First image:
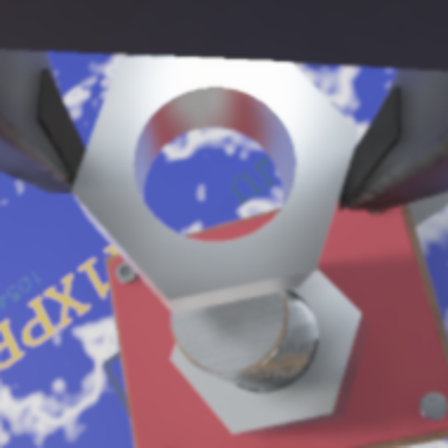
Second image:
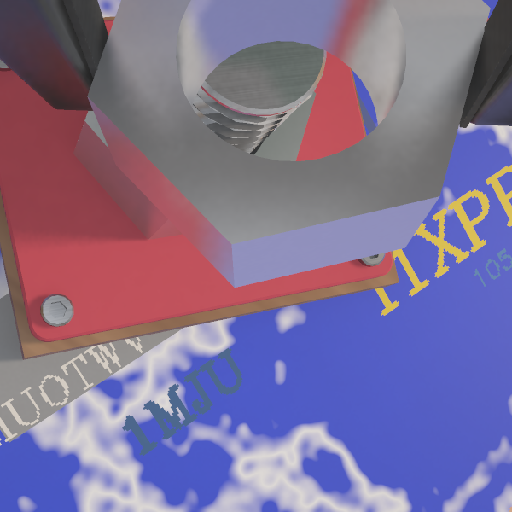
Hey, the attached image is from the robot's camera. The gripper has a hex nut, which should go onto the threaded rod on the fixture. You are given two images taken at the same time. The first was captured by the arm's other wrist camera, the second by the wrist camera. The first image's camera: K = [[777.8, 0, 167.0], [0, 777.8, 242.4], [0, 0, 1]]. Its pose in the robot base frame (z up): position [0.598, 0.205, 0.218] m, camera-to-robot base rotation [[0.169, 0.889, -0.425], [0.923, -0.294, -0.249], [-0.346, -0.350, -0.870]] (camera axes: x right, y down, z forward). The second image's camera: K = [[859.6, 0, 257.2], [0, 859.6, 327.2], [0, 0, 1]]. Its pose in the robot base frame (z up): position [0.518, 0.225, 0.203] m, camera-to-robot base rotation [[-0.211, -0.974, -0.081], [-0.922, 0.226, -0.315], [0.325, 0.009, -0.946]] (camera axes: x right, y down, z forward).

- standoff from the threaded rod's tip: 14.6 mm
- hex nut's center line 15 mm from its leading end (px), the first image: (214, 171)
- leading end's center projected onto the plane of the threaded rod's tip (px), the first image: (233, 218)
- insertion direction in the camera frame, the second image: [-0.30, 0.09, 0.95]
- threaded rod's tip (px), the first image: (227, 313)
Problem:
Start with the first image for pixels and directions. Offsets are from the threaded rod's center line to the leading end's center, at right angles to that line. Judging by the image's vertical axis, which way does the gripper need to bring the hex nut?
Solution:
Down
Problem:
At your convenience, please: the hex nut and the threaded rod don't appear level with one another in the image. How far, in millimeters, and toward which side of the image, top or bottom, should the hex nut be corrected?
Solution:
Toward the bottom, 18.6 mm
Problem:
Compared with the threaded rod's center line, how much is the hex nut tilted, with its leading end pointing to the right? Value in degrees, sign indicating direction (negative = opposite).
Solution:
-16.8
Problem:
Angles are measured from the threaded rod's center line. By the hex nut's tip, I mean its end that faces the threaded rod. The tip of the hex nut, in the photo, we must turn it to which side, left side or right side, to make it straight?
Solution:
right
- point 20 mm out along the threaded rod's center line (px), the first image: (195, 292)
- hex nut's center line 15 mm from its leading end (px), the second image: (289, 75)
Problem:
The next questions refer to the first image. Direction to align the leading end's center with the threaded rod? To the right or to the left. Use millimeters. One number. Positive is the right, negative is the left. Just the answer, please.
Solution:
-1.7
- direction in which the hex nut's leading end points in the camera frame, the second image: [-0.01, 0.18, 0.98]
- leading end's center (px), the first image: (212, 194)
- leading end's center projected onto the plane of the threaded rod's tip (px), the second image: (250, 159)
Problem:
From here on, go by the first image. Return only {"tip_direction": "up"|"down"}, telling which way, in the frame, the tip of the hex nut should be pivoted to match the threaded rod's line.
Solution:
{"tip_direction": "down"}
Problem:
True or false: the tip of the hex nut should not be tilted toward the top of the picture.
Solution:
True
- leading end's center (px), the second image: (283, 128)
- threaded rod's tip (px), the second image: (256, 37)
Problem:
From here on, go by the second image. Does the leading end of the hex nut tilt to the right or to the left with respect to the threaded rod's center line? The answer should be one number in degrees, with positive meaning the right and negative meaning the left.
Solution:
+17.0
